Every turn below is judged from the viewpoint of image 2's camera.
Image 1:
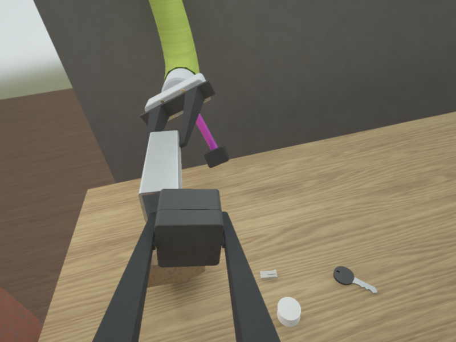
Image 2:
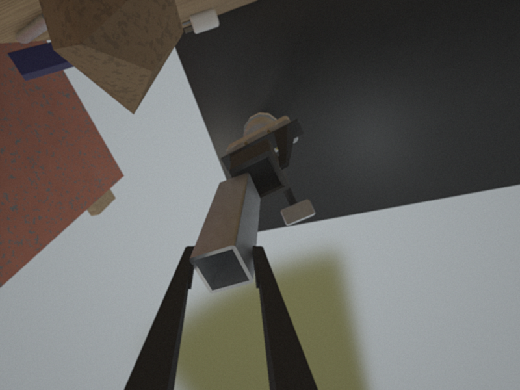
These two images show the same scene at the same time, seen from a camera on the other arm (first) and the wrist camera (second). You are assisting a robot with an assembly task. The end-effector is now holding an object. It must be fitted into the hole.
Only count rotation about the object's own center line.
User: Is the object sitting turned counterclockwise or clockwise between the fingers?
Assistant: Counterclockwise

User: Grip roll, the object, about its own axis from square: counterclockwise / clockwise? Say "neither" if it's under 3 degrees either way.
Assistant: Counterclockwise
